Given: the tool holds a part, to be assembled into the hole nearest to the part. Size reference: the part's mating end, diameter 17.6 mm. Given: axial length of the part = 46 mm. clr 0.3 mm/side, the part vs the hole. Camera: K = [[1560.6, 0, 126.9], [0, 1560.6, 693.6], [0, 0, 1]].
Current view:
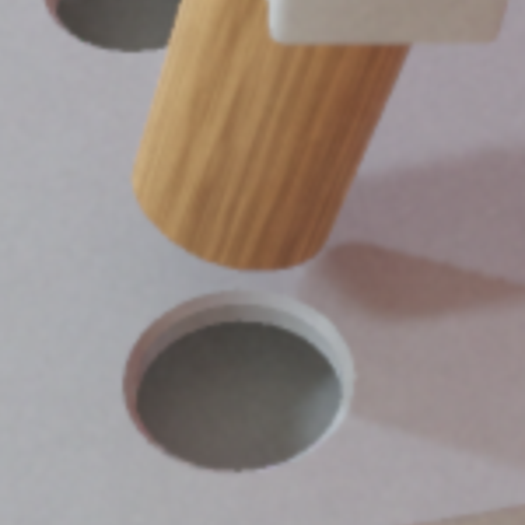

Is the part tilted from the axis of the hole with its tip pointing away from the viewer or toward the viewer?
Toward
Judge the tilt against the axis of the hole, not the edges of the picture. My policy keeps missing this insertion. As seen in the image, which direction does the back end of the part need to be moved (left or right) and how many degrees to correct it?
Left, 18.5 degrees
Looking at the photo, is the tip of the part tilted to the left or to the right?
To the left.
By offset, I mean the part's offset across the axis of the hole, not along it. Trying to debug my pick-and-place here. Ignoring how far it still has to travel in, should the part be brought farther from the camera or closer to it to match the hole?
Closer
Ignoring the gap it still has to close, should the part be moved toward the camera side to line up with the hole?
Yes
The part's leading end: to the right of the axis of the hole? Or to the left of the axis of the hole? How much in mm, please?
Left, 0.2 mm
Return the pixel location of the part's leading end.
(229,206)
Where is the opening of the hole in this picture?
(237,378)
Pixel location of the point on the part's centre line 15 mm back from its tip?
(285,51)
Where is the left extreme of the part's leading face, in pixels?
(138,187)
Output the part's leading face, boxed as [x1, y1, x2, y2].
[139, 145, 318, 271]
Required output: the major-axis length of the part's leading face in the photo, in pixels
187 px
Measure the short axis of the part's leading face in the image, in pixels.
114 px
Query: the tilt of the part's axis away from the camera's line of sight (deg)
54.3 degrees
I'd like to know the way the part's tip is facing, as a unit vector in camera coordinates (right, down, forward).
[-0.24, 0.55, 0.80]
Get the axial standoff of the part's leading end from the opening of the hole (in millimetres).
7.9 mm
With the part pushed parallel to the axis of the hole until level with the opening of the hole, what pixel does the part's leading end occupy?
(231,271)
